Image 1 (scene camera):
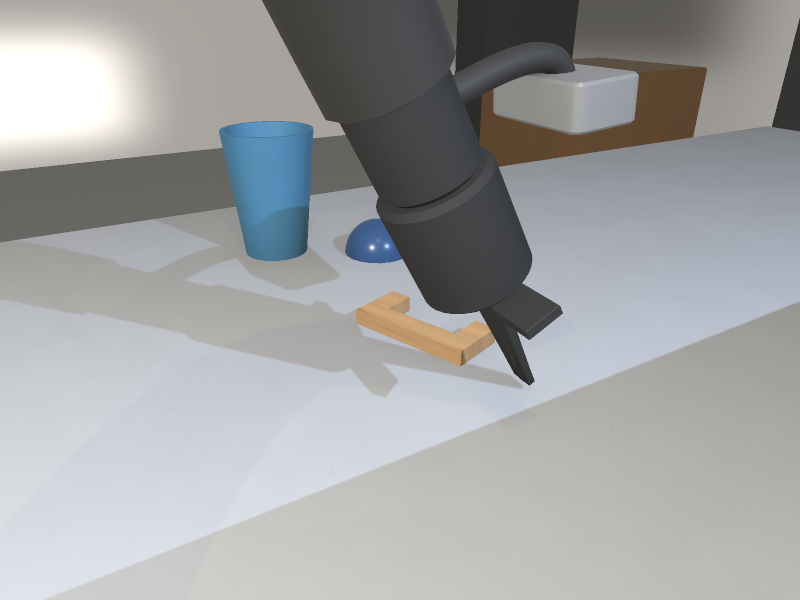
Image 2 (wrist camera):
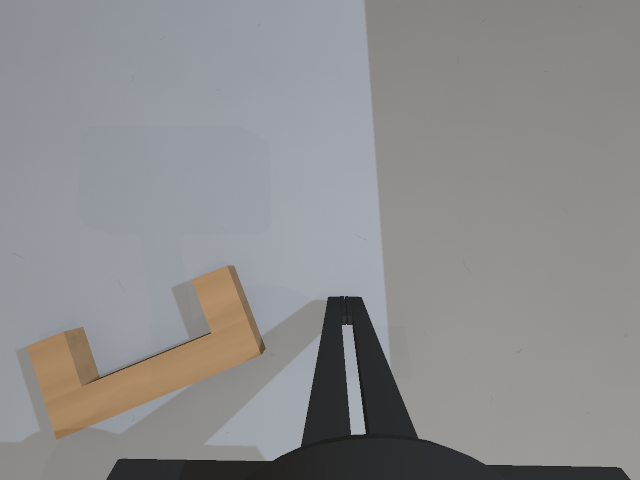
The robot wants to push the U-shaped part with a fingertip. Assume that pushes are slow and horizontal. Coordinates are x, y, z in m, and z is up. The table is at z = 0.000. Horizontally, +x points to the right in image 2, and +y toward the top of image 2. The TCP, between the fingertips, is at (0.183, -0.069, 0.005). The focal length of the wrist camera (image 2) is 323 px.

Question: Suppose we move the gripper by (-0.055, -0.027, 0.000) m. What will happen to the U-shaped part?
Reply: It slides, and turns clockwise by about 10° (seen from above).

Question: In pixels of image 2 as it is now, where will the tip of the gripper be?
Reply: (218, 362)

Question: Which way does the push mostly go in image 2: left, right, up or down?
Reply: left

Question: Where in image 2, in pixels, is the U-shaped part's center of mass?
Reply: (154, 358)
